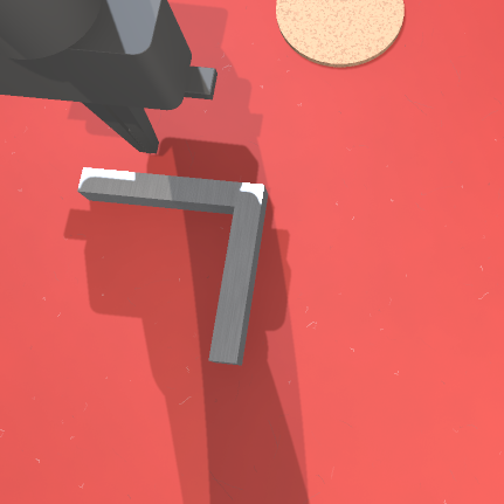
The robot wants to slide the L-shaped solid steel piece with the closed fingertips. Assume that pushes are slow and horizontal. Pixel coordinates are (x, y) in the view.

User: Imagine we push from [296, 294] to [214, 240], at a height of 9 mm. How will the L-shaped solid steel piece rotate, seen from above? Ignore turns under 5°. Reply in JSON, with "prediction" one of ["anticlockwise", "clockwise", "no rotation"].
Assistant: {"prediction": "no rotation"}
